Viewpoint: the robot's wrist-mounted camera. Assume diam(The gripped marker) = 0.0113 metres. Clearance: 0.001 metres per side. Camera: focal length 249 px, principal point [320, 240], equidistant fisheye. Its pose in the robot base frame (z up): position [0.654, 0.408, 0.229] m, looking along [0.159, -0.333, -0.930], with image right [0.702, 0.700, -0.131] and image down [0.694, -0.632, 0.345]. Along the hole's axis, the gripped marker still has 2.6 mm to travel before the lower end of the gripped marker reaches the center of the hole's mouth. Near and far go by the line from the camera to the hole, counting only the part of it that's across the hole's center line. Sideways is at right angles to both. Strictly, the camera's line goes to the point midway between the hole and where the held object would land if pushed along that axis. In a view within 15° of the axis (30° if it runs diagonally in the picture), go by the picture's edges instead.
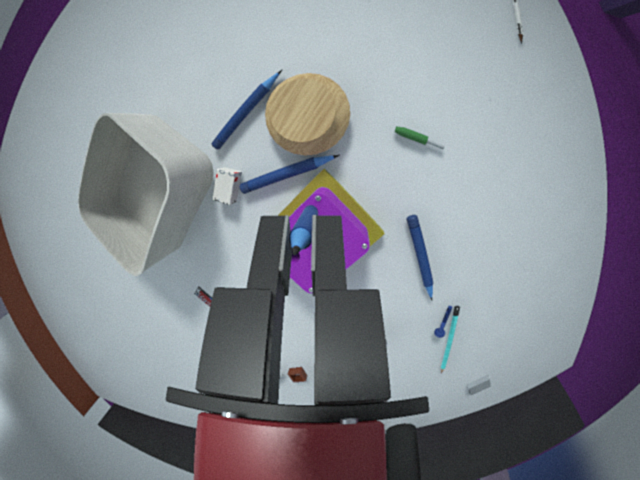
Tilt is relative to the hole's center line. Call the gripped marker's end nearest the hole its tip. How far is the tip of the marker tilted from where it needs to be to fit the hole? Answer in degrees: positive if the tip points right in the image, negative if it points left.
-3°
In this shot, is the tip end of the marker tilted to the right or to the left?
It's tilted to the left.
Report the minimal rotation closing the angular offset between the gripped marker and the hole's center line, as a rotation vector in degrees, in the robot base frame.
[8, -1, 0]
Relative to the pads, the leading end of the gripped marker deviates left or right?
right
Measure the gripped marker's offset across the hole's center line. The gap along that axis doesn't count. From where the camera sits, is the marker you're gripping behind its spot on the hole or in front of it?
In front
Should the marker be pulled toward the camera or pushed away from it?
pushed
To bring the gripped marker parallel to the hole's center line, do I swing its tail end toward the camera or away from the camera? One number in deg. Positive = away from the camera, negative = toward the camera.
7
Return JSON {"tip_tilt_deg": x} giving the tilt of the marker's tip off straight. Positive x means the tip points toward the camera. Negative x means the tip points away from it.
{"tip_tilt_deg": -7}
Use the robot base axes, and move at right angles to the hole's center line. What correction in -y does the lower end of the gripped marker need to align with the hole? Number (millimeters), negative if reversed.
39
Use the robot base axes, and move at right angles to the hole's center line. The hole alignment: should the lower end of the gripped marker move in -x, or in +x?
+x
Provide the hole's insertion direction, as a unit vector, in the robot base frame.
[0.00, 0.00, -1.00]
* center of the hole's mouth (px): [292, 256]
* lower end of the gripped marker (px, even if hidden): [311, 212]
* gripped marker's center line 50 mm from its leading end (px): [305, 226]
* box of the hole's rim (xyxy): [284, 248, 300, 263]
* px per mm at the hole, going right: 1.2
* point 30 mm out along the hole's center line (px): [283, 272]
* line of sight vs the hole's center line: 28°
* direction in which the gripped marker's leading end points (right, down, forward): [0.03, -0.27, 0.96]
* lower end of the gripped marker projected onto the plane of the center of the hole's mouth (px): [311, 211]
